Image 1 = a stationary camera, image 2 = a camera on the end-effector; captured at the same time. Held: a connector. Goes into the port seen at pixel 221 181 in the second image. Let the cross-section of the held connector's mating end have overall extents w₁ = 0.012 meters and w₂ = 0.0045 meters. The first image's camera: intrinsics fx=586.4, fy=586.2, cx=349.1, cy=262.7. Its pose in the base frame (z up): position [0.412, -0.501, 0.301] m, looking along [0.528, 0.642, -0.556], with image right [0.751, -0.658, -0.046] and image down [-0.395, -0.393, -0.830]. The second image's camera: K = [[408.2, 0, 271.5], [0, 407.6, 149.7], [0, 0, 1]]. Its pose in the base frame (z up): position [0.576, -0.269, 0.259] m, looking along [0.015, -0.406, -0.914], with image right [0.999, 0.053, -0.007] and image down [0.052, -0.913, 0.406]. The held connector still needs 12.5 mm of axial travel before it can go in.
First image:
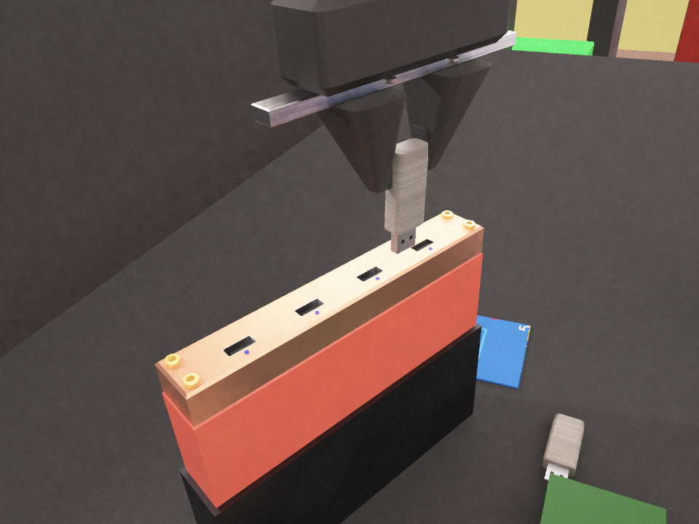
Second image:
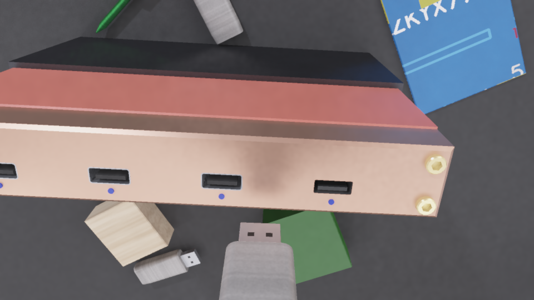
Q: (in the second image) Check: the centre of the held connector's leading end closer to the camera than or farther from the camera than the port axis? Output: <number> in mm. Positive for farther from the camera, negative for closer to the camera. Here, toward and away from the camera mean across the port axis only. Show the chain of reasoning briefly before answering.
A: The second image: leading end at (260, 228), port at (221, 181)
The first image: leading end at (402, 247), port at (369, 274)
Let g be the gap along the axis, d the offset away from the second image's camera, and s the offset to the right in the second image
s ≈ 14.0 mm
In the second image it looks 11.1 mm out along the axis: 0.49 g + 0.87 d - 0.09 s = 11.1
In the first image it looks 11.5 mm out along the axis: 0.82 g - 0.46 d + 0.34 s = 11.5
Solving: g = 12.3 mm, d = 7.3 mm
Answer: 7.3
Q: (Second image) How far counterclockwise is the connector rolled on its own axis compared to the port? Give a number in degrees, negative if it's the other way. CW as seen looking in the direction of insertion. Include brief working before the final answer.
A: Across its leading end, its midline runs from (240, 227) to (279, 229)
Matched to the port, that would run from (240, 227) to (279, 229)
So it's rolled about 0°
Answer: 0
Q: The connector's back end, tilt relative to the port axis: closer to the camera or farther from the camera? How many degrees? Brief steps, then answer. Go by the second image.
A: If it were straight, the connector would be seen about 35° from end-on
It's seen about 37° from end-on
Its back end leans 37 - 35 = 2° farther from the camera, so its leading end points closer to the camera
Answer: 2° farther
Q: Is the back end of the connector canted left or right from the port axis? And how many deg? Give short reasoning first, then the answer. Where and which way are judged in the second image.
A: Leading end at (260, 228)
20 mm back along its center line: (258, 275)
If it were straight, that would be at (257, 273)
The difference has a component of 1.7 px right
At about 3.85 px/mm, that's 1.7 / 3.85 = 0.4 mm
Its back end leans asin(0.4 / 20) = 1° that way, so its leading end points left
Answer: 1° right
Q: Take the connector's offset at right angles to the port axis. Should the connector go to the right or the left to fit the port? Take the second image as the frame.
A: It should go to the left.
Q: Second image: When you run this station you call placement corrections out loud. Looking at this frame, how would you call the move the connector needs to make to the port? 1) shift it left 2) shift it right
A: 1
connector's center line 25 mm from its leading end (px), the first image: (405, 200)
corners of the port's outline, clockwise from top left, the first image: (356, 277), (375, 266), (383, 270), (363, 281)
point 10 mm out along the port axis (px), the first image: (369, 256)
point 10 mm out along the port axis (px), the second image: (217, 197)
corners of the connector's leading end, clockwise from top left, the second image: (240, 221), (280, 223), (279, 235), (240, 233)
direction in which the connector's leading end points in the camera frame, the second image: [-0.01, -0.44, 0.90]
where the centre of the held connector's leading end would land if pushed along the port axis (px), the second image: (261, 206)
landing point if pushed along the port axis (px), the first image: (402, 270)
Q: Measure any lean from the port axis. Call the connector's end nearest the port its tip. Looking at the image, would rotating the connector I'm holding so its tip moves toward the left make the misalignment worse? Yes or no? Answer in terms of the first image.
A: Yes
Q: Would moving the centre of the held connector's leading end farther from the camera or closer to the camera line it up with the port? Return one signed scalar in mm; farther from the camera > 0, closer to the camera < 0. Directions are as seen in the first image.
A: -2.8
